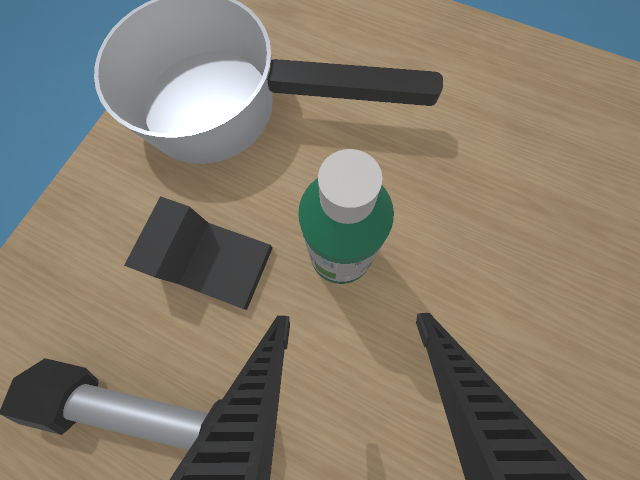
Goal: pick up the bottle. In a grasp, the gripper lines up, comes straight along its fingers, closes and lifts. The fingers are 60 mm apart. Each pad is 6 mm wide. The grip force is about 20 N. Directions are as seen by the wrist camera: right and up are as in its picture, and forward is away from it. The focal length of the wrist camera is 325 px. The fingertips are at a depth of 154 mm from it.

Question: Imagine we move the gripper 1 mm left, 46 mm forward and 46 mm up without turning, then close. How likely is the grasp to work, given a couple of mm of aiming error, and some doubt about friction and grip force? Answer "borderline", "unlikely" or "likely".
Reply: likely

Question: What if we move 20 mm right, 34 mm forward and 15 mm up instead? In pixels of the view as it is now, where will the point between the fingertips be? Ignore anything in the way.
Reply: (381, 279)

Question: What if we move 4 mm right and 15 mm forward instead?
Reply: (357, 312)

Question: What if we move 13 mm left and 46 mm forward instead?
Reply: (323, 301)

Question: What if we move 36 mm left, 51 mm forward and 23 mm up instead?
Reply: (287, 263)
